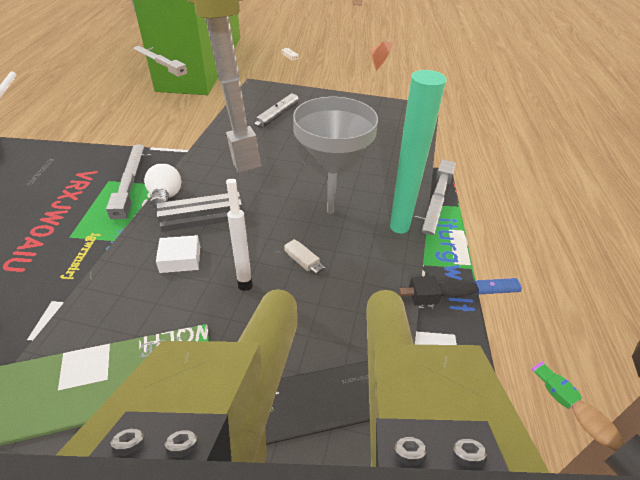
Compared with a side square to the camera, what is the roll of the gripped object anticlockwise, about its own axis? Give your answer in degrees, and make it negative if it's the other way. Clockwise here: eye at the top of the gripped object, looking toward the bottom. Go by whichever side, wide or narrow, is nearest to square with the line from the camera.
+11
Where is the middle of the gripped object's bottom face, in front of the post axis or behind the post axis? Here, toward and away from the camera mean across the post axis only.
behind
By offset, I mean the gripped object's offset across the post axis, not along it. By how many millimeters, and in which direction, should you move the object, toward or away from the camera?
2.1 mm toward the camera
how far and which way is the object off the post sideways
9.2 mm right
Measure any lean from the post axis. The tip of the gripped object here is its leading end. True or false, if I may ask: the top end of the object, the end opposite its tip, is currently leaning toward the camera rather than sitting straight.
False
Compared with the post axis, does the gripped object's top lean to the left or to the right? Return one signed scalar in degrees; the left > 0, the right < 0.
+5
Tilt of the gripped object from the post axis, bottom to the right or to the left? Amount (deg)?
5° right
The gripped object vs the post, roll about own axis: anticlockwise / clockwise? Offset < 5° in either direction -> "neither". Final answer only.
anticlockwise
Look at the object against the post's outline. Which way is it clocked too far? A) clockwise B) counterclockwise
B
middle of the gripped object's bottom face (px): [247, 164]
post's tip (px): [231, 180]
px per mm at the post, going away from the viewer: 1.1
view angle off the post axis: 54°
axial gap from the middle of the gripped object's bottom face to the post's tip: 7.8 mm
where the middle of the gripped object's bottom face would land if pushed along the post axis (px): [248, 177]
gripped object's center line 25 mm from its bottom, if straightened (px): [242, 121]
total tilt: 5°
